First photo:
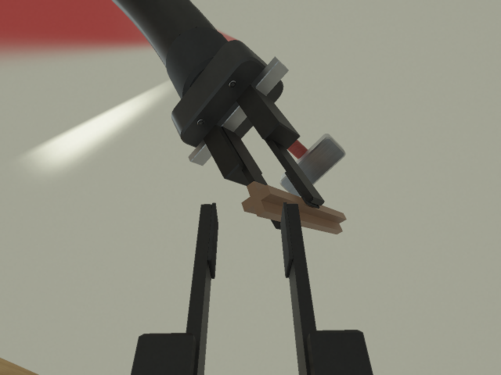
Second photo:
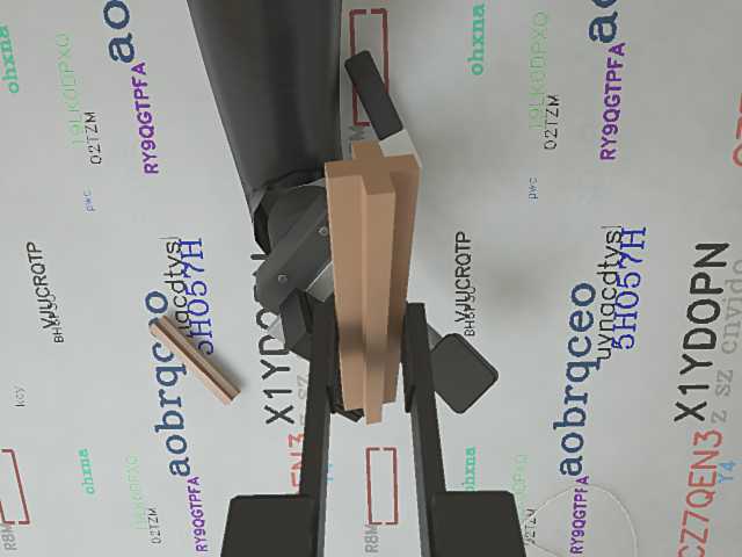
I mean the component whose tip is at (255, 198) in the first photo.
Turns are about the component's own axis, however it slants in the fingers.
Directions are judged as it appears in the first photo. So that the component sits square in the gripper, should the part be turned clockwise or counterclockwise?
Counterclockwise

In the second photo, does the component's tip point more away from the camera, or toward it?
Away

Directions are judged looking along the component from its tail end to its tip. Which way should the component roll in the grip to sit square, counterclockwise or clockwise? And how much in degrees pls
10° clockwise

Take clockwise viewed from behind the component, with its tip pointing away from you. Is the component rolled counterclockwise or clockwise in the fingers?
Counterclockwise
